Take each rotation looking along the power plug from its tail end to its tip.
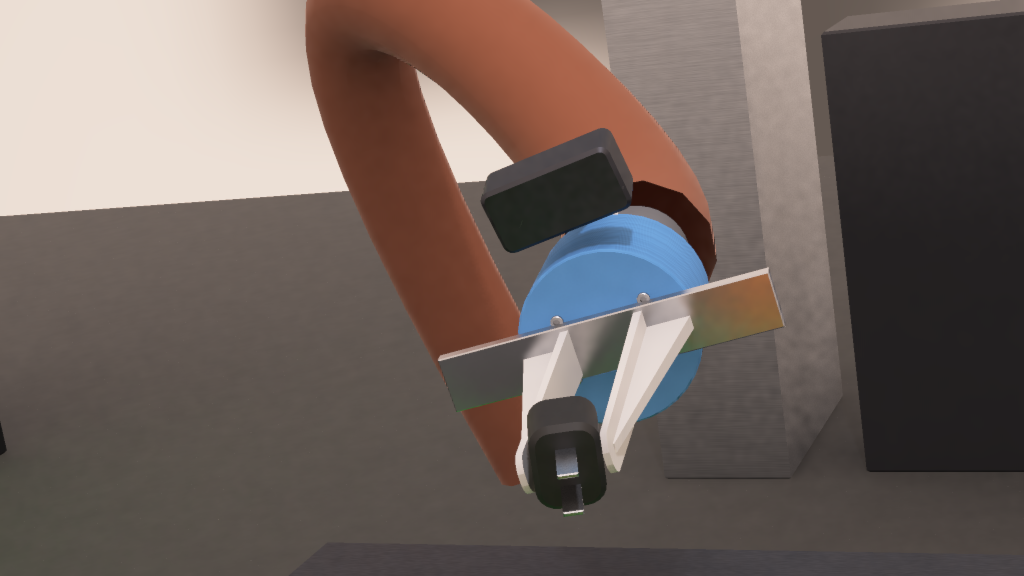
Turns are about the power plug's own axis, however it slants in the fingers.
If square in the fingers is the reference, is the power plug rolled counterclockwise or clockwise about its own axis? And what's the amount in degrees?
Counterclockwise, 11 deg
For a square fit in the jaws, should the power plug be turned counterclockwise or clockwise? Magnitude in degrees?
Clockwise, 11 deg
